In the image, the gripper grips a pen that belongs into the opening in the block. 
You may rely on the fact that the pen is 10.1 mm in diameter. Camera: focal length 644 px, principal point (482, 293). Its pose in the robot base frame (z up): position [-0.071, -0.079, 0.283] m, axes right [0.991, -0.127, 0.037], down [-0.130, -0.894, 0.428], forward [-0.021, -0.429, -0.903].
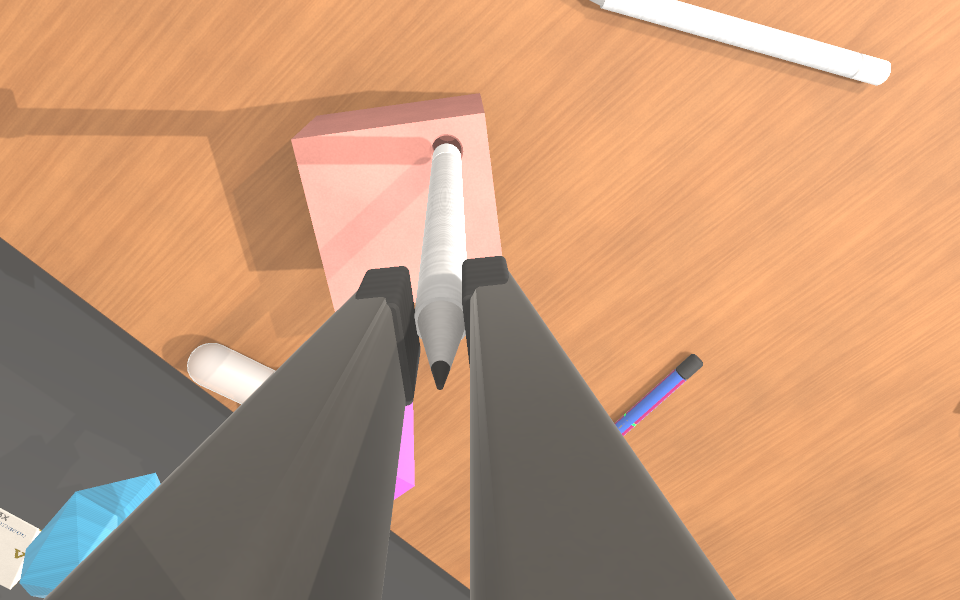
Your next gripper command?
It's lined up and straight, so slide it straight in.
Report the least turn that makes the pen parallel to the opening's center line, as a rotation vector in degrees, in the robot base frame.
[0, 0, 0]
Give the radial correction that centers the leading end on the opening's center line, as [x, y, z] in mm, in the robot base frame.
[-0.3, 0.1, 0.0]
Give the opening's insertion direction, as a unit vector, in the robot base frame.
[0.00, 0.00, -1.00]
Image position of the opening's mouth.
(446, 151)
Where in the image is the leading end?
(446, 157)
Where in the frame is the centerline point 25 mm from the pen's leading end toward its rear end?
(446, 175)
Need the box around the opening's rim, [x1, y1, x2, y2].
[431, 135, 461, 166]
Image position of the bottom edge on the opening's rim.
(446, 166)
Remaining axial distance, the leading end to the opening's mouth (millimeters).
Hard to tell when looking along the axis: about 0 to 13 mm. A look from the side would settle it.
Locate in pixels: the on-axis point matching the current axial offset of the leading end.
(446, 157)
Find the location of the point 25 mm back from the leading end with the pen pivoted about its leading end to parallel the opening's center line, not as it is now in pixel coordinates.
(445, 175)
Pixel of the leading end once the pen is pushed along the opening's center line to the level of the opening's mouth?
(447, 151)
